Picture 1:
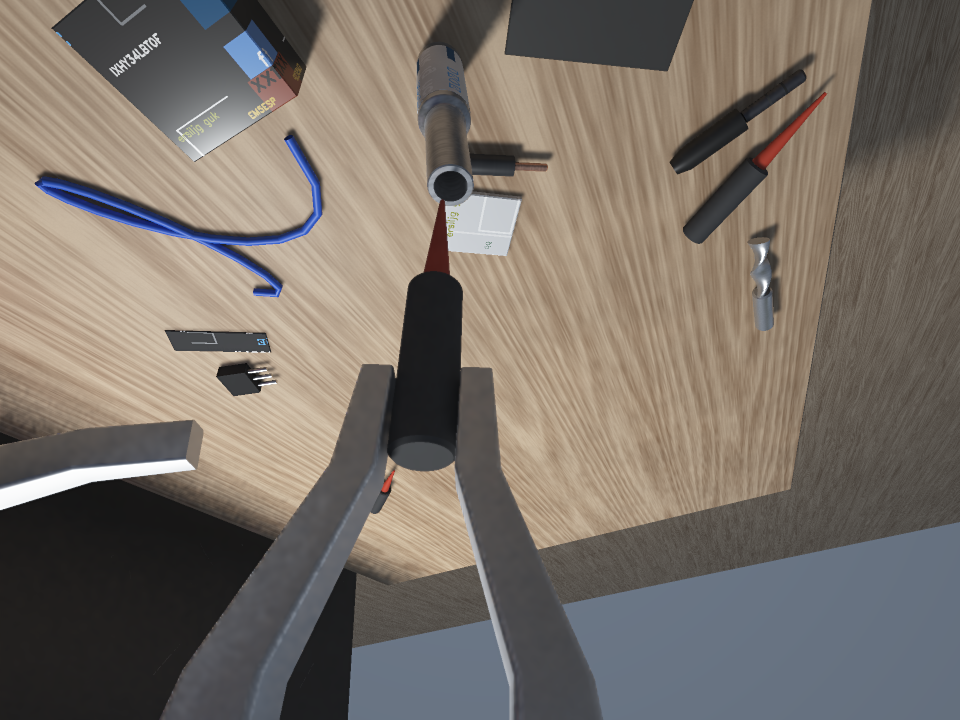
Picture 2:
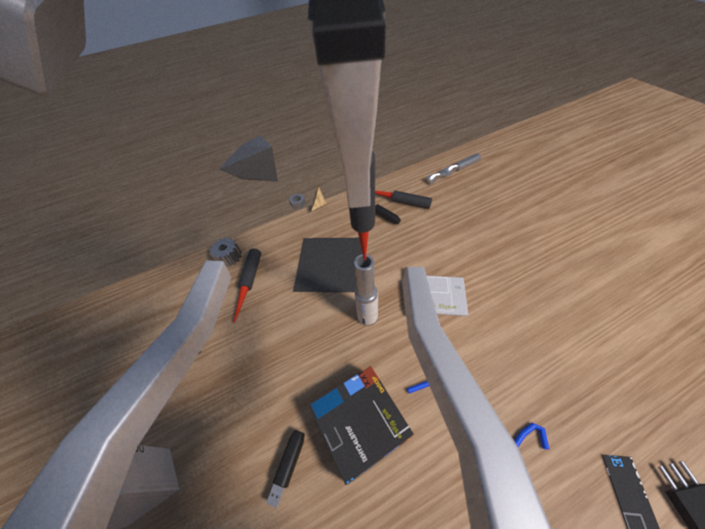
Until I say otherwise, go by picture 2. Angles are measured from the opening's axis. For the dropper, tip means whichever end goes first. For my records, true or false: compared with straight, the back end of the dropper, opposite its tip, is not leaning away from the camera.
True

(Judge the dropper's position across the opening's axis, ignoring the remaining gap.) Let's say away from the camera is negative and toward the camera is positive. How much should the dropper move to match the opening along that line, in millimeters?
-3.0 mm

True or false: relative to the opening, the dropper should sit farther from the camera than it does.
True

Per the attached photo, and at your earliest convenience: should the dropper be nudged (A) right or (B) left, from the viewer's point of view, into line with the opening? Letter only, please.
B

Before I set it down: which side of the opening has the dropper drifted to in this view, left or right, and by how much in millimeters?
Right, 0.7 millimeters
